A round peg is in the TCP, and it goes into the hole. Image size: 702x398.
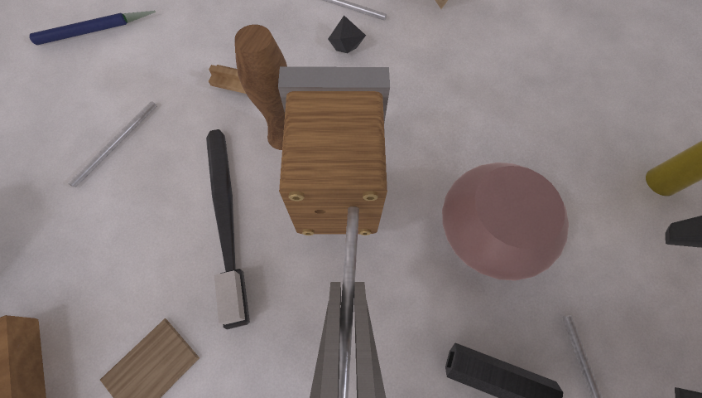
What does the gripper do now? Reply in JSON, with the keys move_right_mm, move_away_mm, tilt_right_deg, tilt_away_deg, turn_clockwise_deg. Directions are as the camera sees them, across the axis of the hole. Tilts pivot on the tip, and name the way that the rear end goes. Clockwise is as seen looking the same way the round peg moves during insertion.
{"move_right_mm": -12.4, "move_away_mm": 6.9, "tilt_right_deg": 4, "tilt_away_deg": 0, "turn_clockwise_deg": 0}
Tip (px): x=353, y=207
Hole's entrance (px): x=320, y=211
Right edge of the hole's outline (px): x=326, y=211
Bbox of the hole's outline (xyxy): [314, 209, 325, 213]
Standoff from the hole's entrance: 0.8 mm
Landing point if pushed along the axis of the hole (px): x=353, y=205
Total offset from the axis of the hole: 14.2 mm
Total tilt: 4°
